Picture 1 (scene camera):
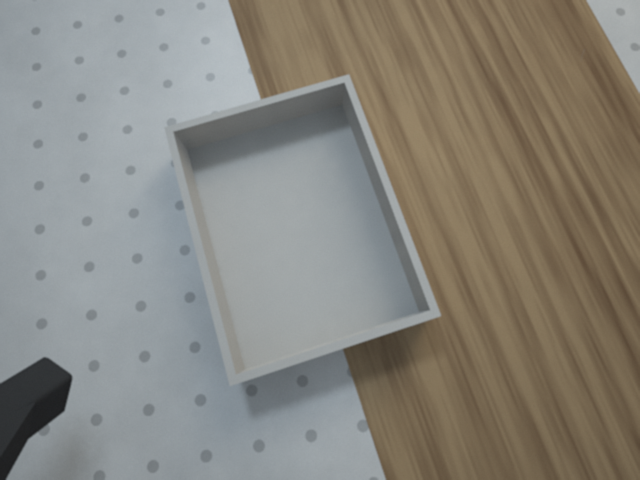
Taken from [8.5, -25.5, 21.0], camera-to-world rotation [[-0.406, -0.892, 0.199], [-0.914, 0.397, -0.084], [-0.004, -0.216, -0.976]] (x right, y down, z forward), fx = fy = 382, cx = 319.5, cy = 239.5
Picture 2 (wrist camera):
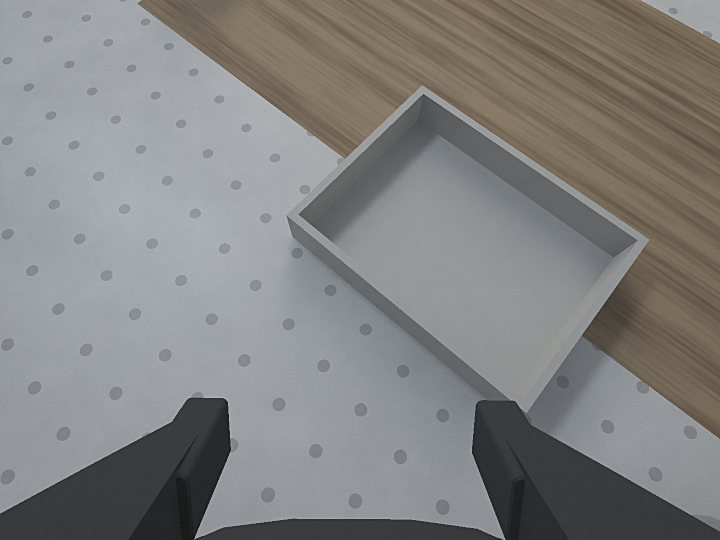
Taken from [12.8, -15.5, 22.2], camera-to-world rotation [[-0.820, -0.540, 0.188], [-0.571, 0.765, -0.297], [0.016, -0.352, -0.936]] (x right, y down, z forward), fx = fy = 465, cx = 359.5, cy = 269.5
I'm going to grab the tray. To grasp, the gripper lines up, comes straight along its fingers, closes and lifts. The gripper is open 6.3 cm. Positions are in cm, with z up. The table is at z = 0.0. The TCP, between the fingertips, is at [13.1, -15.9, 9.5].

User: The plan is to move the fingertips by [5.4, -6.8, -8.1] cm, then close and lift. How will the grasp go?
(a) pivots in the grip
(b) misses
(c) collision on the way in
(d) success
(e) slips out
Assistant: d

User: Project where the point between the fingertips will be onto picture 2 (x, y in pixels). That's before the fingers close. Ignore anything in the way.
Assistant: [341, 245]

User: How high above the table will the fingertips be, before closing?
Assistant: 1.4 cm
